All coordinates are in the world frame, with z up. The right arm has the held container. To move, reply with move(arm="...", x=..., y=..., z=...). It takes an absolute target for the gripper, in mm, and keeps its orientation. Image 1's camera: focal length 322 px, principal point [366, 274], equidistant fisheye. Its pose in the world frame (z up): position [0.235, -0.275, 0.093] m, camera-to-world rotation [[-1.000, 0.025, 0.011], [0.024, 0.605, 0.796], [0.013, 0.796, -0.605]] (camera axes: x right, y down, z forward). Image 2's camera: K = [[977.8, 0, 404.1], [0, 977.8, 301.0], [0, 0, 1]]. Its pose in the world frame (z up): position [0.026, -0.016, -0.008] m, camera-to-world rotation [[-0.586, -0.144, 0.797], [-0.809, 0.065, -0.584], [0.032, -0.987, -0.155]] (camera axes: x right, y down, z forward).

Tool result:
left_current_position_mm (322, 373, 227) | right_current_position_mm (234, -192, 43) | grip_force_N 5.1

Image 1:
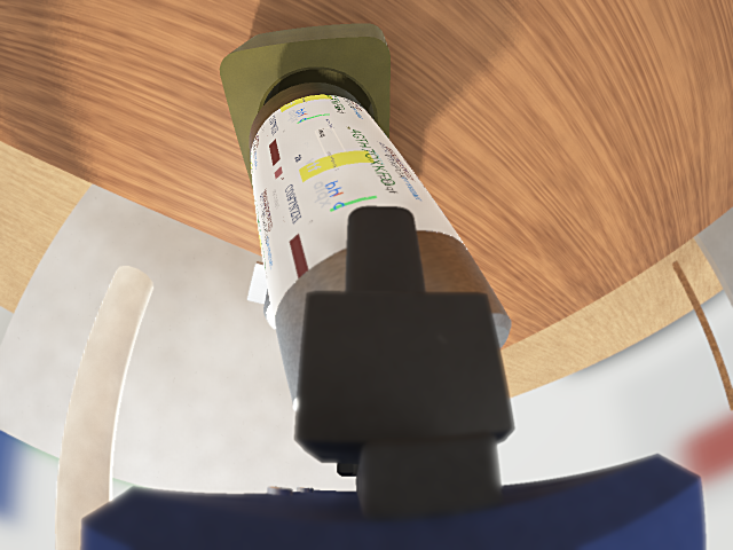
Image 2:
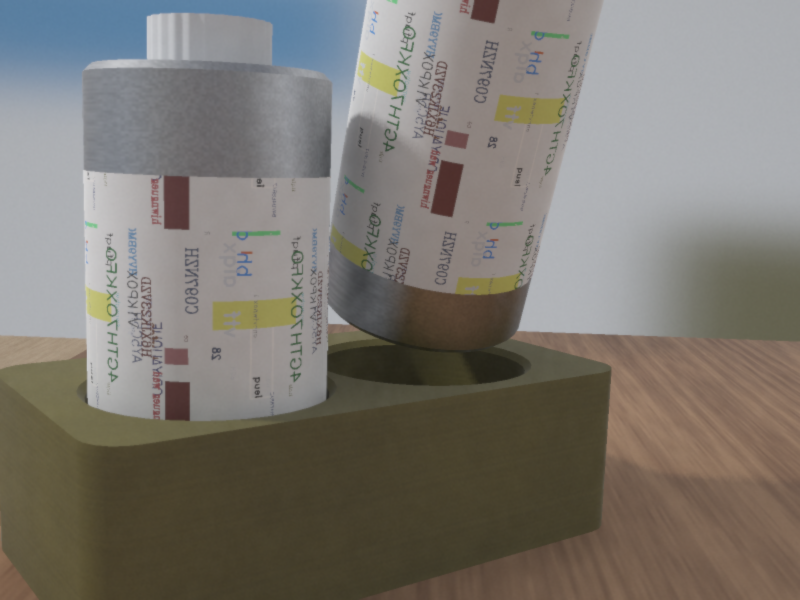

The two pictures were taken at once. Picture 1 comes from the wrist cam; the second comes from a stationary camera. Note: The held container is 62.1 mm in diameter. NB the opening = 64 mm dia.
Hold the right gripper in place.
move(arm="right", x=234, y=-192, z=43)
